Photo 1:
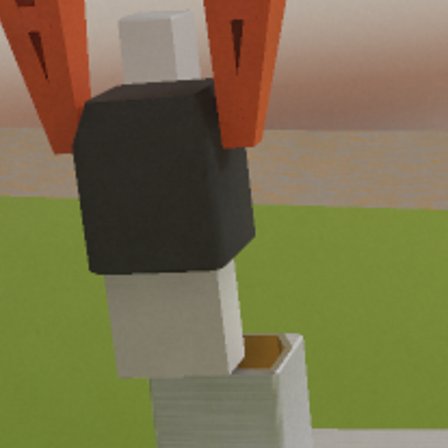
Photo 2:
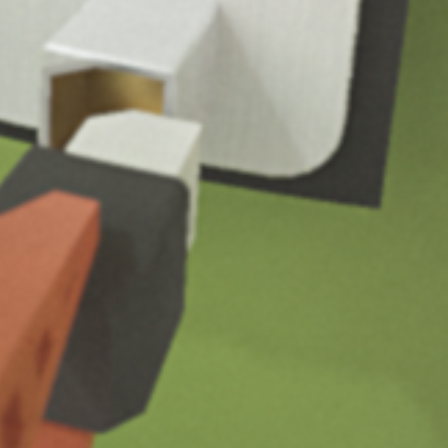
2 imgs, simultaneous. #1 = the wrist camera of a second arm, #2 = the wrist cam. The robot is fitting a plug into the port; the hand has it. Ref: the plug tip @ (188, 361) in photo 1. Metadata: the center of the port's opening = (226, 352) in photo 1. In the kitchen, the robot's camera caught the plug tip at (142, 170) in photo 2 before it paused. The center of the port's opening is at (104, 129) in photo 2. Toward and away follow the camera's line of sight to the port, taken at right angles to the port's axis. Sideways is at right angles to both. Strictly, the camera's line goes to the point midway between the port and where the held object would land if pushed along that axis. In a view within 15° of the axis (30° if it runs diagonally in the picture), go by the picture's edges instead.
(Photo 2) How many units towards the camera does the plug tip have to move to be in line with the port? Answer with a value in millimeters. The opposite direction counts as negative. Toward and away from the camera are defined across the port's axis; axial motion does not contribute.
1.9
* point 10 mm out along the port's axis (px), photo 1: (220, 289)
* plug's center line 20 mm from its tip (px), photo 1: (171, 232)
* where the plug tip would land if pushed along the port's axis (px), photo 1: (188, 364)
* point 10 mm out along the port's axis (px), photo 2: (81, 163)
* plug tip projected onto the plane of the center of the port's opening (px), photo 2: (143, 168)
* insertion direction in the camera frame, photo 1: [0.09, 0.95, 0.28]

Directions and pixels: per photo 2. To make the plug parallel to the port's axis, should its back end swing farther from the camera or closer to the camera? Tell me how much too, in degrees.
2 deg closer
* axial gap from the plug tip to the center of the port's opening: 0.4 mm
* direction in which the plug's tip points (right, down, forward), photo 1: [0.11, 0.96, 0.27]

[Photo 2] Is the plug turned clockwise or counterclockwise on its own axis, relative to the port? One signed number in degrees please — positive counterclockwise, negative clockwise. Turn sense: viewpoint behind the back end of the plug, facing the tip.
0

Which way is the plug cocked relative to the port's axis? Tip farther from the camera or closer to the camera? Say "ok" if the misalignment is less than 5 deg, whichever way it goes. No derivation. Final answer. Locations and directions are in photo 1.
ok
